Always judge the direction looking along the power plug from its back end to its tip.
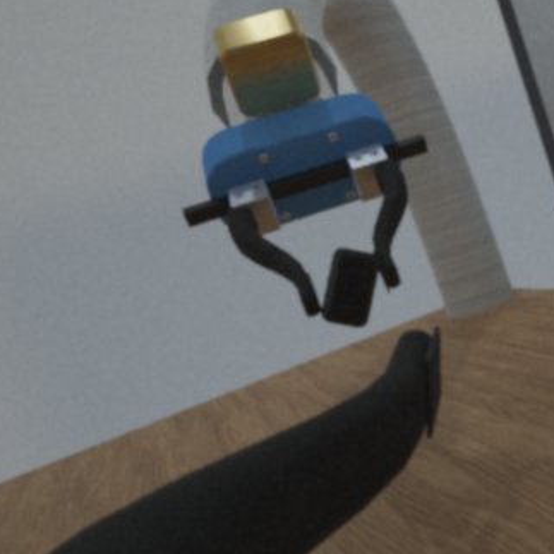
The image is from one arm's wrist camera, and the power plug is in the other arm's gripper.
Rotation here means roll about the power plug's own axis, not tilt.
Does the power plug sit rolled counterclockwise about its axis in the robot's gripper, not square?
yes
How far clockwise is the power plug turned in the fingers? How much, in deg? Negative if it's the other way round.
-31
